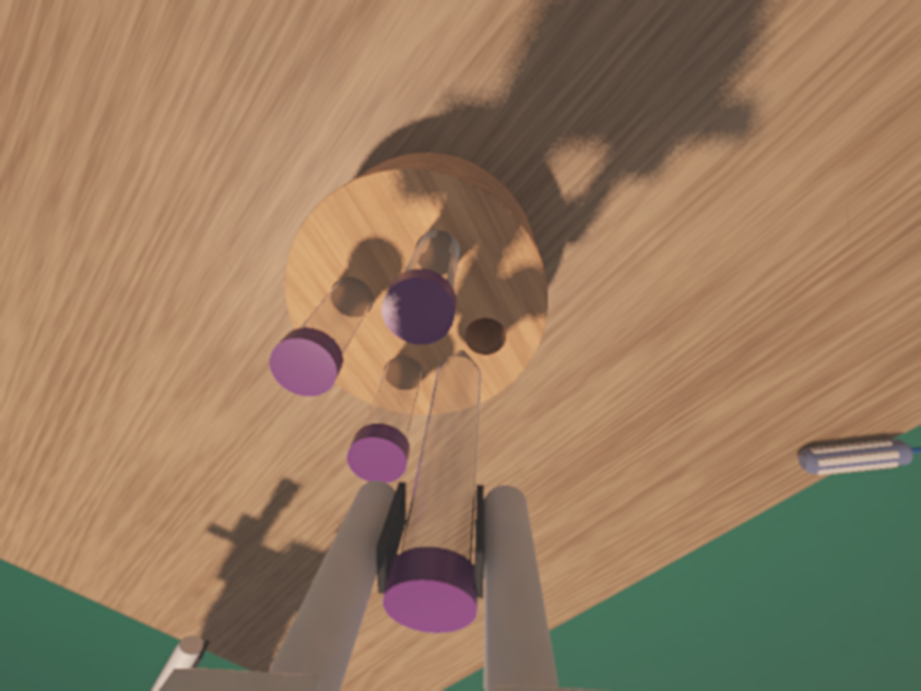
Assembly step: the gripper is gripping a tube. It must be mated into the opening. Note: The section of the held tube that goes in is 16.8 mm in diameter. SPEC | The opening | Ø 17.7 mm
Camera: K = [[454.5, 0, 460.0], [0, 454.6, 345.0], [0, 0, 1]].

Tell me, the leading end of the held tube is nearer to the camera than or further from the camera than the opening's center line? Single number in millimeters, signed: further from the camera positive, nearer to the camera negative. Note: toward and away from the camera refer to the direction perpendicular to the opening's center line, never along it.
+2

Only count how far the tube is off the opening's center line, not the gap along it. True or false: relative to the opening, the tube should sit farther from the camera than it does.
False

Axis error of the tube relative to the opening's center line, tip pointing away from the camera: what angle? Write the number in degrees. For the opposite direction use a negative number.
-3

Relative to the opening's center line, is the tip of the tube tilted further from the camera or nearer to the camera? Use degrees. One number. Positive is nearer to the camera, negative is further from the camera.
+3
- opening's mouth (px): (485, 336)
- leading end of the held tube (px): (461, 353)
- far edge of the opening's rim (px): (484, 355)
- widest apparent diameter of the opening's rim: 43 px
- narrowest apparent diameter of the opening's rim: 38 px
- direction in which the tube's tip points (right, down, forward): [0.07, -0.52, 0.85]
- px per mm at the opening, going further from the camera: 2.1
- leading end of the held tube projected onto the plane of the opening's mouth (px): (462, 340)
